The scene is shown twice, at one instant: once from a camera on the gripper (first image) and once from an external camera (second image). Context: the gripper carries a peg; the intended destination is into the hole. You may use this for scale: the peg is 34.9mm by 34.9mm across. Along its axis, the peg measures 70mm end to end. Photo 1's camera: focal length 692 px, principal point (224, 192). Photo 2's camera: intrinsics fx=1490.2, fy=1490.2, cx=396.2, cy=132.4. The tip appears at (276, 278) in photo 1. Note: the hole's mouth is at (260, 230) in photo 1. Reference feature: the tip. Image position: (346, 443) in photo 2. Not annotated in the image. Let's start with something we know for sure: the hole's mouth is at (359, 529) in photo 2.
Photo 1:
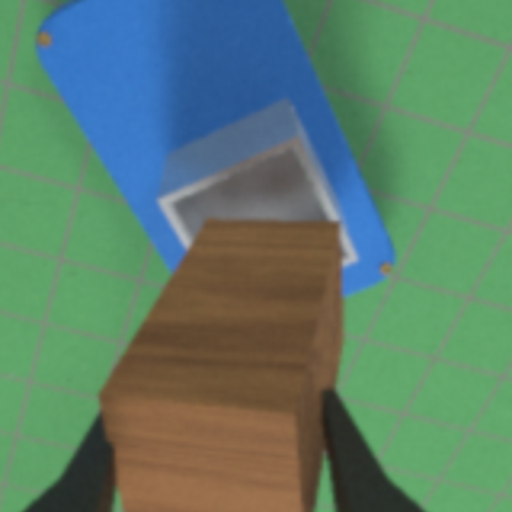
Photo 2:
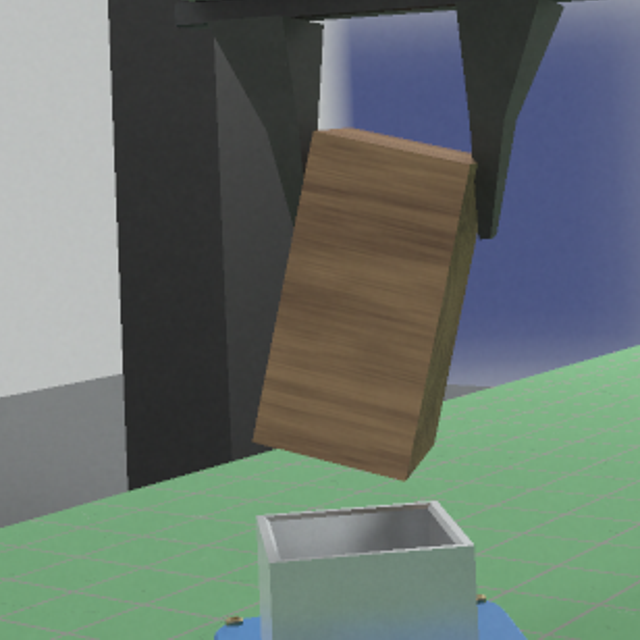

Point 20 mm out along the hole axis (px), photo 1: (263, 267)
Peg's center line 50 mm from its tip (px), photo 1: (230, 406)
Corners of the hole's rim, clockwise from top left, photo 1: (171, 204), (293, 148), (345, 256), (230, 304)
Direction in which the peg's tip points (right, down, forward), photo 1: [0.25, -0.41, 0.88]
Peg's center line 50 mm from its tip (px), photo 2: (389, 229)
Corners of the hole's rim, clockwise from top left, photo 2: (269, 517), (427, 504), (458, 543), (282, 558)
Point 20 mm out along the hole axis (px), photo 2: (355, 440)
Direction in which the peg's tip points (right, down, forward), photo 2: [-0.20, 0.98, 0.06]
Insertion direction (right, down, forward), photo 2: [0.04, 1.00, -0.02]
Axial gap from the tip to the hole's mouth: 18.4 mm
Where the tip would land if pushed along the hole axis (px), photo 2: (350, 524)
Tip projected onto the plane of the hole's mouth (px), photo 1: (272, 243)
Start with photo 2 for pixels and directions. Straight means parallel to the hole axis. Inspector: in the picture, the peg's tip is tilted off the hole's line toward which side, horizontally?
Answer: Left
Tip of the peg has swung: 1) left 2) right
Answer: 1
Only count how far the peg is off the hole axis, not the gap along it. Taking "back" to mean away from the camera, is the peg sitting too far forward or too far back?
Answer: too far back
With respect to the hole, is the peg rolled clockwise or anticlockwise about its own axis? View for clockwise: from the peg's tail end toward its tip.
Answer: Clockwise
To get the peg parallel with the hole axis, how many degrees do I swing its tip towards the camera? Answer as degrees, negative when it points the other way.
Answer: 5
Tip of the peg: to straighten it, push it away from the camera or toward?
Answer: Toward
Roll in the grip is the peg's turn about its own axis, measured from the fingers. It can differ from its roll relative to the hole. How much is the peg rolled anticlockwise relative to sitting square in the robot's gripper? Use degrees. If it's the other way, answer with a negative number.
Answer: 6
